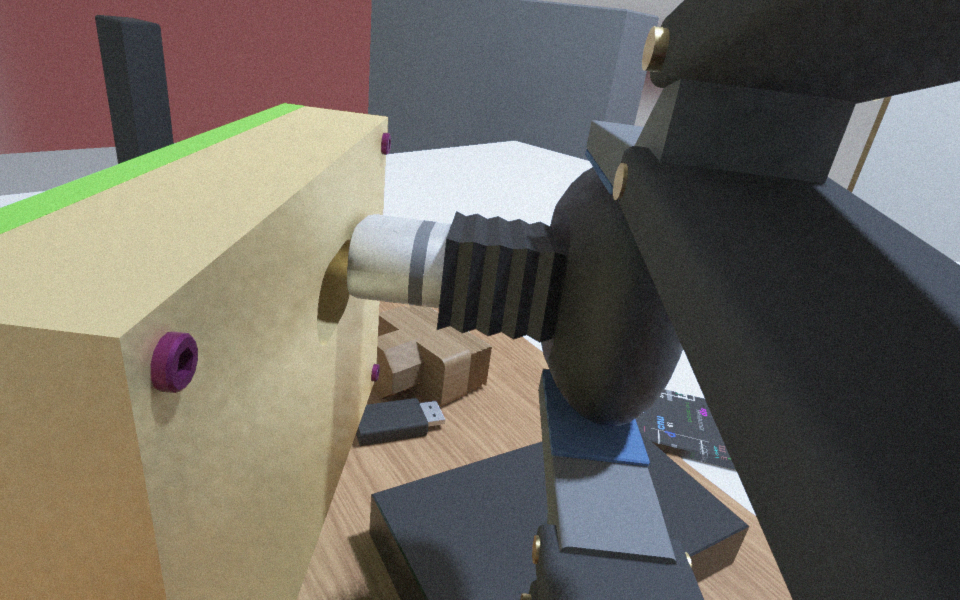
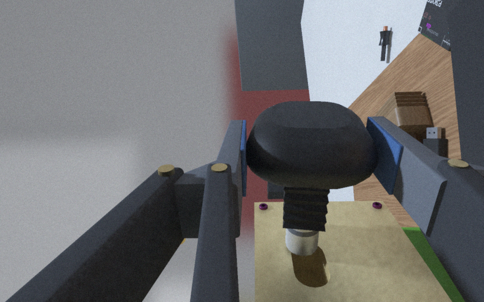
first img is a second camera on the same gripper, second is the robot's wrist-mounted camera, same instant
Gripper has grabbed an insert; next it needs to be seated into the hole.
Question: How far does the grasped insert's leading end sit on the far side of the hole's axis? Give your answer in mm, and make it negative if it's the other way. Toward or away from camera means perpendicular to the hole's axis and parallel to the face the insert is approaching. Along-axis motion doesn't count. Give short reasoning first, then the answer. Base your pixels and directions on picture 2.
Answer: Picture 2: leading end at (301, 237), hole at (309, 262)
Picture 1: leading end at (360, 253), hole at (337, 290)
Let g be the gap along the axis, d the offset away from picture 2's camera, and s the offset to the right in picture 2
s ≈ -4.9 mm
In picture 2 it looks 11.5 mm out along the axis: 0.69 g + 0.72 d + 0.02 s = 11.5
In picture 1 it looks 4.0 mm out along the axis: 0.97 g + 0.22 d + 0.06 s = 4.0
Solving: g = 1.0 mm, d = 15.2 mm
Final answer: 15.2

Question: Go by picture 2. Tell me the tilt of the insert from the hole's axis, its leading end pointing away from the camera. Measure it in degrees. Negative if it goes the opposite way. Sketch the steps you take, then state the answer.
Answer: If it were straight, the insert would be seen about 48° from end-on
It's seen about 48° from end-on
Its back end leans 48 - 48 = 0°
Final answer: 0

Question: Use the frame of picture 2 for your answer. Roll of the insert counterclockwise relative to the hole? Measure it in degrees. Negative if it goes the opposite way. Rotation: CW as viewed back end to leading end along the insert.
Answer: -8

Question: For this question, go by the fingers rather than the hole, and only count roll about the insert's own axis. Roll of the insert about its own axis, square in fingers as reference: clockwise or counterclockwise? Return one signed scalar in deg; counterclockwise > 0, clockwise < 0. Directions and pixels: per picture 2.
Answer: -8
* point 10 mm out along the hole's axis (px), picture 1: (388, 296)
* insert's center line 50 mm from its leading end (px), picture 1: (588, 281)
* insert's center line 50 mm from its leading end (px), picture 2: (306, 149)
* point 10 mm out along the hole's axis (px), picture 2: (311, 246)
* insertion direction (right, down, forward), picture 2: [0.04, 0.90, 0.43]
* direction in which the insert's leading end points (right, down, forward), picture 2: [0.04, 0.90, 0.43]
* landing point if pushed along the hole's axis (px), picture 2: (301, 238)
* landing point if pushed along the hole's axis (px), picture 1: (356, 253)
